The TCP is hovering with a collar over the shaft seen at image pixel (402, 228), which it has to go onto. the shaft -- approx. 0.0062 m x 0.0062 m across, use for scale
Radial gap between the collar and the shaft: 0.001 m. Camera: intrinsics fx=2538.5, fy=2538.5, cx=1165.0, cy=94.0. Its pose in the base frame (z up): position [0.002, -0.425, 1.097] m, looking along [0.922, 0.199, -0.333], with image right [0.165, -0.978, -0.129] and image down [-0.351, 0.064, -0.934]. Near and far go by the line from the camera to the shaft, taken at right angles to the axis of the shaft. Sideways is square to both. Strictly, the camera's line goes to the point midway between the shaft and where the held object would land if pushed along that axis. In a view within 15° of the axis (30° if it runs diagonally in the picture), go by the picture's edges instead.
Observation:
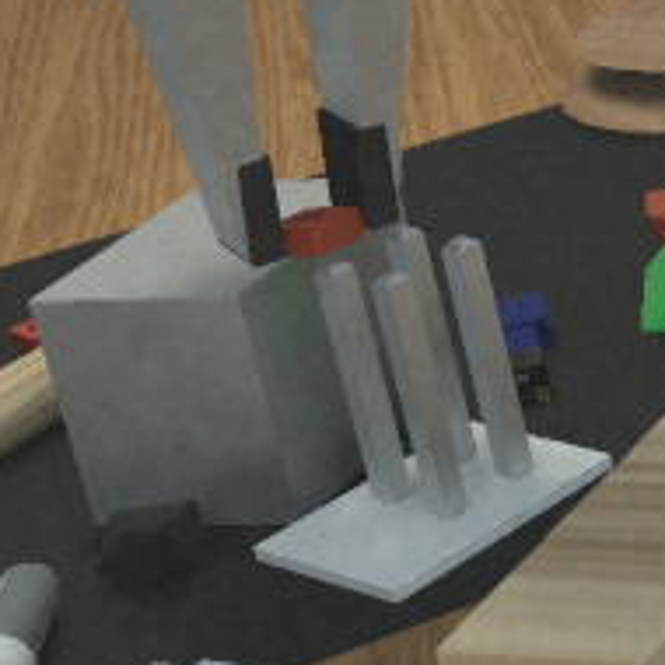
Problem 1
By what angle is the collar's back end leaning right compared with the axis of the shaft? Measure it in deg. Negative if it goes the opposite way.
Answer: 1
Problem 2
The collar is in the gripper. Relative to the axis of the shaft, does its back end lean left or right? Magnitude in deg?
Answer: 1° right
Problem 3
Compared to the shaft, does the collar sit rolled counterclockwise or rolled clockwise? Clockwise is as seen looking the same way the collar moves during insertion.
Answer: Counterclockwise
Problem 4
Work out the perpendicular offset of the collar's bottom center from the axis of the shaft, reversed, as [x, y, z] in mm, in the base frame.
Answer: [12.3, -14.0, 0.0]
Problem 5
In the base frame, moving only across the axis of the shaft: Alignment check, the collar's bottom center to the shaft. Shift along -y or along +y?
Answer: -y
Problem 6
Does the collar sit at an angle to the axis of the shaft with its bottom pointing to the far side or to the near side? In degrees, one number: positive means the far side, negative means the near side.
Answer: -6
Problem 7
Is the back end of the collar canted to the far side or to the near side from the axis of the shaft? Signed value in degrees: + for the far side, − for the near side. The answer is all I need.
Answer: 6
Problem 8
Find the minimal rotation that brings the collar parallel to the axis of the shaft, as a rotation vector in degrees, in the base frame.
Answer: [2, -6, 0]
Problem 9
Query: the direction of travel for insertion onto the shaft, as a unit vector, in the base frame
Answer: [0.00, 0.00, -1.00]
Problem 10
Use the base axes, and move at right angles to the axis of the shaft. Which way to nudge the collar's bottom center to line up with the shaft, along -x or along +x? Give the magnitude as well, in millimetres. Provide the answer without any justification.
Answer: 12.3 mm +x
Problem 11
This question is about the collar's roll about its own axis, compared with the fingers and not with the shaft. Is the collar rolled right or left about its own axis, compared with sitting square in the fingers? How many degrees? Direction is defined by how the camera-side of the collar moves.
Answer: 25° right
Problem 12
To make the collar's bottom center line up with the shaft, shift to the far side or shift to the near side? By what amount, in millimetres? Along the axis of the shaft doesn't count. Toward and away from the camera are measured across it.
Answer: Hard to tell from this view: somewhere between 5.0 mm to the near side and 6.0 mm to the far side. A closer look or another angle would help.
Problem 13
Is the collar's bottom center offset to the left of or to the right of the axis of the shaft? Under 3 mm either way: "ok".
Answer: Left
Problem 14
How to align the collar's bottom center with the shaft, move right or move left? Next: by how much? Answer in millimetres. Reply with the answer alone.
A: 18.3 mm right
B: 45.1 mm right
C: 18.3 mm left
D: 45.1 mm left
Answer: A
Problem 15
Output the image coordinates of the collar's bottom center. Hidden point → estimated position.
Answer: (317, 246)
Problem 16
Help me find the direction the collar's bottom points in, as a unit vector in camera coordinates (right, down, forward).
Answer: [0.14, 0.96, 0.23]
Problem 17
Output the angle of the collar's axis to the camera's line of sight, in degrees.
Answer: 77
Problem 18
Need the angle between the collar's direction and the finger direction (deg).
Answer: 11
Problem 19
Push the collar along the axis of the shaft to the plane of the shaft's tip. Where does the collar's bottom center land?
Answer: (319, 254)
